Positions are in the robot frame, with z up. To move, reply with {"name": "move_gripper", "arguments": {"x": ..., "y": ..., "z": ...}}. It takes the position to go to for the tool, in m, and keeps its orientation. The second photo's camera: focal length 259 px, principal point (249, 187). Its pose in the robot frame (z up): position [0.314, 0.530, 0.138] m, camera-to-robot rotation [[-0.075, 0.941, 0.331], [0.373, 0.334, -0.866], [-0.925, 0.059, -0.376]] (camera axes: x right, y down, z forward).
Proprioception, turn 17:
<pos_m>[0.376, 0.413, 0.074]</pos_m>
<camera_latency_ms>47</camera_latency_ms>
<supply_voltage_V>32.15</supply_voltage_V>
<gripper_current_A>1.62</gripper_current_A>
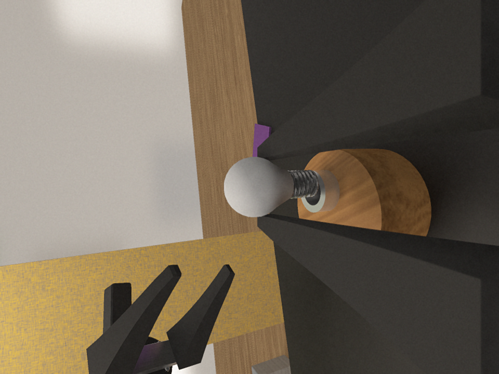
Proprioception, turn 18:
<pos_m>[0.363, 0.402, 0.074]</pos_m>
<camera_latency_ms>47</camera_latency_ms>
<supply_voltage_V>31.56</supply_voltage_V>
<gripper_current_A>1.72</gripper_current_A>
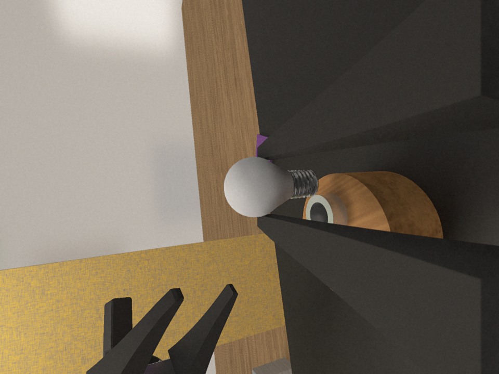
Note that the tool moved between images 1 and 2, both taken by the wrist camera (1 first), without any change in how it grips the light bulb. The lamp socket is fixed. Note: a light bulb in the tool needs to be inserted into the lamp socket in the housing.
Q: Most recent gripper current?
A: 1.72 A

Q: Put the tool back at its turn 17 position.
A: {"name": "move_gripper", "arguments": {"x": 0.376, "y": 0.413, "z": 0.074}}

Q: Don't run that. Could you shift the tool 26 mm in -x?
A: {"name": "move_gripper", "arguments": {"x": 0.337, "y": 0.402, "z": 0.074}}
